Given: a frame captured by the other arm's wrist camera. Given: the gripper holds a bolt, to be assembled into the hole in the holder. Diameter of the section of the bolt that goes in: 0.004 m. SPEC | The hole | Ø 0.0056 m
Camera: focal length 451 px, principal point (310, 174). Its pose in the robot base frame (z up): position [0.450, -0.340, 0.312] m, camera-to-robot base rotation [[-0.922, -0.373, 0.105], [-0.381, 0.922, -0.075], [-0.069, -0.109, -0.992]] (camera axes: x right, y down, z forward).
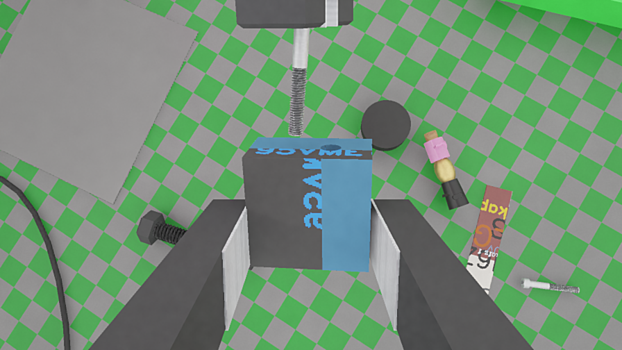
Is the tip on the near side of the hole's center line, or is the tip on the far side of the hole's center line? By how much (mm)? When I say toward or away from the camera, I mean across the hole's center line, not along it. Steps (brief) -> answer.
Tip at (295, 134), hole at (330, 147)
Gap along the axis ≈ 3.8 mm
Pushed straight in, it lands at (295, 147)
Its miss has a component of 0.5 px to the far side
Scale that way ≈ 1.12 px/mm
Offset = 0.5 / 1.12 = 0.4 mm
So: 0.4 mm to the far side
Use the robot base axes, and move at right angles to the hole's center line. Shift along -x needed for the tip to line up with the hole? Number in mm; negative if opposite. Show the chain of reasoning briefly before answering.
Move right ≈ 9.4 mm, along [-0.92, -0.40, -0.06]
Move to the far side ≈ -0.4 mm, along [0.23, -0.40, -0.89]
x: 9.4 × -0.92 + -0.4 × 0.23 = -8.7 mm
So: +8.7
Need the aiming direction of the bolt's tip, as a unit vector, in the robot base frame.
[-0.24, 0.85, -0.47]
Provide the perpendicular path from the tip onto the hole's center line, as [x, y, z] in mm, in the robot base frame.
[-8.7, -3.6, -0.2]
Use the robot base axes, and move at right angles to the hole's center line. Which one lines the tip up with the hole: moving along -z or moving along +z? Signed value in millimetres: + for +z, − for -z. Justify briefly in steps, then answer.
Move right ≈ 9.4 mm, along [-0.92, -0.40, -0.06]
Move to the far side ≈ -0.4 mm, along [0.23, -0.40, -0.89]
z: 9.4 × -0.06 + -0.4 × -0.89 = -0.2 mm
So: -0.2
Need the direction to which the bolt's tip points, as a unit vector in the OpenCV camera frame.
[-0.07, 0.92, 0.38]
